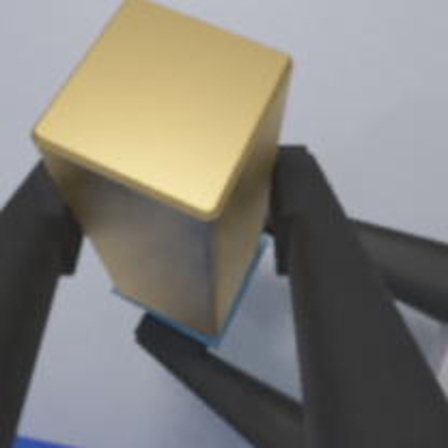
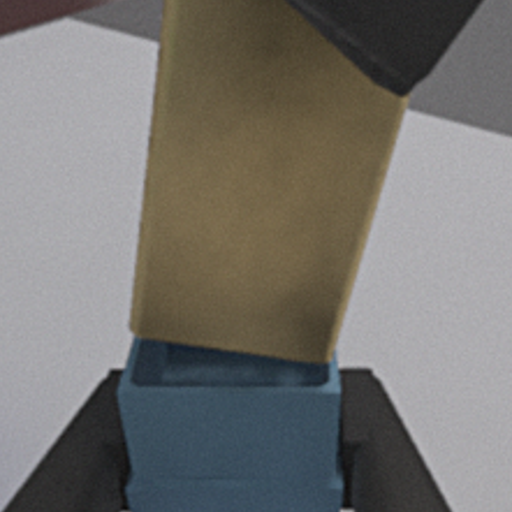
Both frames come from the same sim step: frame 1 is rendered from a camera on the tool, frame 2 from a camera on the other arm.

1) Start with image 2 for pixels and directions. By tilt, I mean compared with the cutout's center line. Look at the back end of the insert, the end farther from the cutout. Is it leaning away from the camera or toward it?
Away
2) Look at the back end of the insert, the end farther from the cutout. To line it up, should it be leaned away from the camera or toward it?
Toward it
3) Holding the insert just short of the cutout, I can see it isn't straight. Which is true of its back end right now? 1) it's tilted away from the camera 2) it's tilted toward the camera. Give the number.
1
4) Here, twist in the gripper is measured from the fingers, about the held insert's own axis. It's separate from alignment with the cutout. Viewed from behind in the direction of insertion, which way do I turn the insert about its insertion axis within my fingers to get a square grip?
Anticlockwise
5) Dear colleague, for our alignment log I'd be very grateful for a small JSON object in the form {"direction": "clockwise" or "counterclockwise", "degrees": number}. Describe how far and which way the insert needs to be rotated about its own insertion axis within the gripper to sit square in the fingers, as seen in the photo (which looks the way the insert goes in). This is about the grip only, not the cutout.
{"direction": "counterclockwise", "degrees": 25}
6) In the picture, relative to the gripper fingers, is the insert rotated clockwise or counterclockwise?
It's rotated clockwise.
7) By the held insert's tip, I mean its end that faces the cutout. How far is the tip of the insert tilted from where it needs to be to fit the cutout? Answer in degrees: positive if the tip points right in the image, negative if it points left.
-12°
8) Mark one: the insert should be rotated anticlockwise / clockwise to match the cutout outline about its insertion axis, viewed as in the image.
clockwise
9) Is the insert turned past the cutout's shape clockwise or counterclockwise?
counterclockwise
